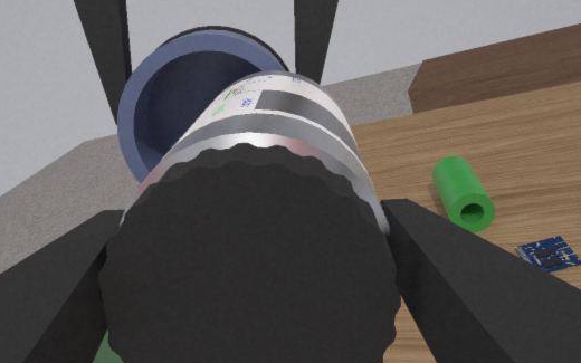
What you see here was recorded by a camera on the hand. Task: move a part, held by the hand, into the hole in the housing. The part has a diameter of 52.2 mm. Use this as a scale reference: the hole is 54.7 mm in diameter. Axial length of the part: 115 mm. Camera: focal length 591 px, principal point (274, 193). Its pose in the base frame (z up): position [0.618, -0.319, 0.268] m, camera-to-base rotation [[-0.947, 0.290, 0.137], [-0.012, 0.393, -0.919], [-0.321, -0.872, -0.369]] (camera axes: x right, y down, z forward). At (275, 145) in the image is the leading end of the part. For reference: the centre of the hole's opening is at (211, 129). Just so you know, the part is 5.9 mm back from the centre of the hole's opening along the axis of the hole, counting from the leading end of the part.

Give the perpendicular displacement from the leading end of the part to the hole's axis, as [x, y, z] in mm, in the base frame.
[19.7, 0.8, 11.7]
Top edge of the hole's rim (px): (208, 50)
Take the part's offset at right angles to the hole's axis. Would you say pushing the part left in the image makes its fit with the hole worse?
No
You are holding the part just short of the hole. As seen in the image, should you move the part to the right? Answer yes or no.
No
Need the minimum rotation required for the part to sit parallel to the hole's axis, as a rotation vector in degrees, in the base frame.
[-1, 0, 4]
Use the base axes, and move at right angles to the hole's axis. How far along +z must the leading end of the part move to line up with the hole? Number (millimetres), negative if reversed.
+11.7
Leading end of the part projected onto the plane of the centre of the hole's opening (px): (274, 142)
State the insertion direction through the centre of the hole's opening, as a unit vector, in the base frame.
[0.08, -0.99, -0.07]
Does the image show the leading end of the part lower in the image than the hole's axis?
Yes
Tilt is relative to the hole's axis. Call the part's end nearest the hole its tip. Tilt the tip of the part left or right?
Left
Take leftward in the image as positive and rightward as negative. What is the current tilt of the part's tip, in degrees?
-5°
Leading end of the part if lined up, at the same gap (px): (210, 133)
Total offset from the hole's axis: 22.9 mm
